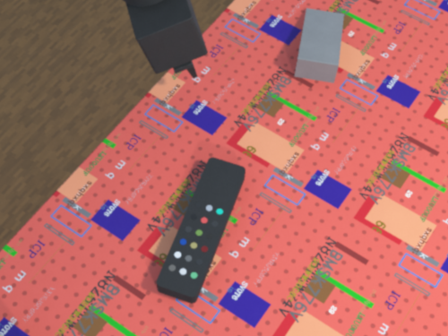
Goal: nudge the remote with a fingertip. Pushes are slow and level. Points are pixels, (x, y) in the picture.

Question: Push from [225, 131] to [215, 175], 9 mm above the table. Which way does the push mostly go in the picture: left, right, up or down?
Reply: down

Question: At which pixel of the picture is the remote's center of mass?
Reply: [202, 227]

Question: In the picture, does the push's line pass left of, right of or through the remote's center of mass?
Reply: Through it

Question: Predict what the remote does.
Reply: It slides along with almost no turn.
